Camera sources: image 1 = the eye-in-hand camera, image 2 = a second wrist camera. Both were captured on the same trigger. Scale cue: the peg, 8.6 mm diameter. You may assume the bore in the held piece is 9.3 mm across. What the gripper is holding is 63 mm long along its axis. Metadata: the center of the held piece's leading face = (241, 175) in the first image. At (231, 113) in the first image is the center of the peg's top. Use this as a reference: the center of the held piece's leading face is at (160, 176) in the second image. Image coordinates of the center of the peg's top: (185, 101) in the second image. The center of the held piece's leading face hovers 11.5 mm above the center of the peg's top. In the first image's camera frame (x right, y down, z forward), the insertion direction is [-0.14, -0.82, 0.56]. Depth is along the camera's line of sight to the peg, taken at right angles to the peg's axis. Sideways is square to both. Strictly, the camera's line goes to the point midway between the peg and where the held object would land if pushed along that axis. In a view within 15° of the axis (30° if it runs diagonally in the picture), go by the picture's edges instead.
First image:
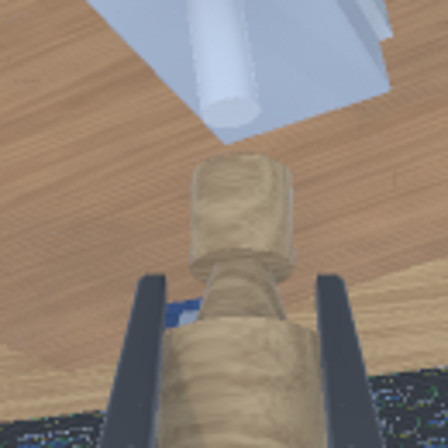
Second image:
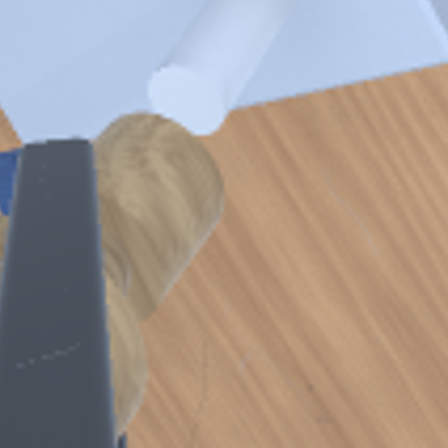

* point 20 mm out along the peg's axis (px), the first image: (250, 238)
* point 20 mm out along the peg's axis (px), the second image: (100, 230)
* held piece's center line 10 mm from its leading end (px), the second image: (112, 234)
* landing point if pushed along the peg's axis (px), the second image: (205, 104)
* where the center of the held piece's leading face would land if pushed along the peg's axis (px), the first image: (230, 104)
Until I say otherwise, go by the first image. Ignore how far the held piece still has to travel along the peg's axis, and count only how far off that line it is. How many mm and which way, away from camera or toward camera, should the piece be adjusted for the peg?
2.3 mm away from the camera.
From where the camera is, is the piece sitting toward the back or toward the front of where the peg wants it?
front
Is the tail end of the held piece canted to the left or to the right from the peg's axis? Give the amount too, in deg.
left, 8°
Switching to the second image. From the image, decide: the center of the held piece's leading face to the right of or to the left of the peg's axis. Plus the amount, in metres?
right, 0.0019 m
